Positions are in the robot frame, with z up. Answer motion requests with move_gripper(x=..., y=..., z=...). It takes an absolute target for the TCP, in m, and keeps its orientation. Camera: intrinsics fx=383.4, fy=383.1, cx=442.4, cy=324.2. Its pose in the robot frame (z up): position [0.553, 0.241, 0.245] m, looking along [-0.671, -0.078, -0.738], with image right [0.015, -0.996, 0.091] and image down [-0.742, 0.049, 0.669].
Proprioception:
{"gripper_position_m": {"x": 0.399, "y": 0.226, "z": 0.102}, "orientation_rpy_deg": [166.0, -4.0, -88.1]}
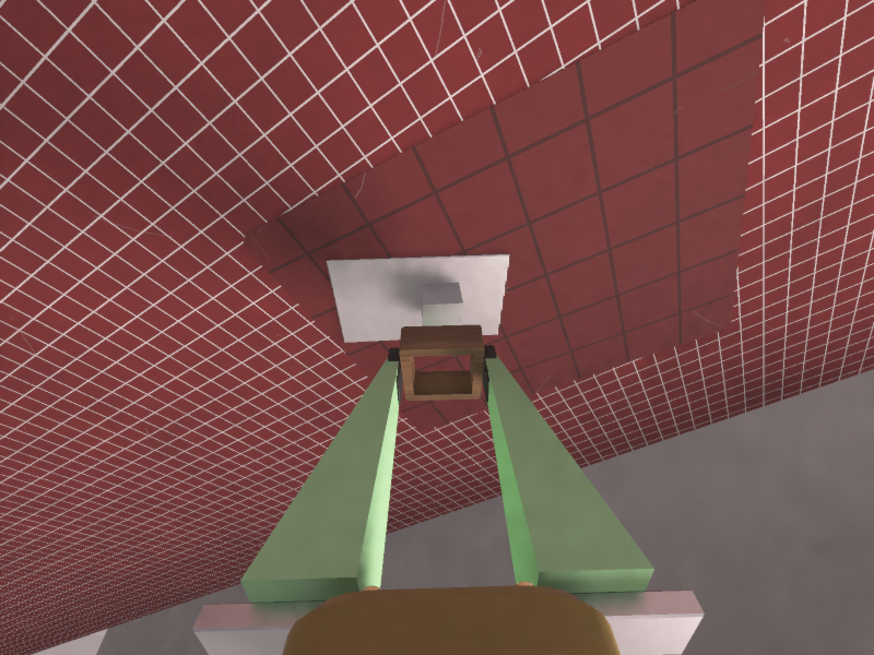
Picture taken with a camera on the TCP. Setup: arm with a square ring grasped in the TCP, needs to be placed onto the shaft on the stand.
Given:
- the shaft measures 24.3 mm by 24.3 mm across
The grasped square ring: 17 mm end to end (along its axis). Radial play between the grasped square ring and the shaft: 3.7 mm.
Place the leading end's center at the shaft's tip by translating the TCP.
move_gripper(x=0.396, y=0.223, z=0.071)
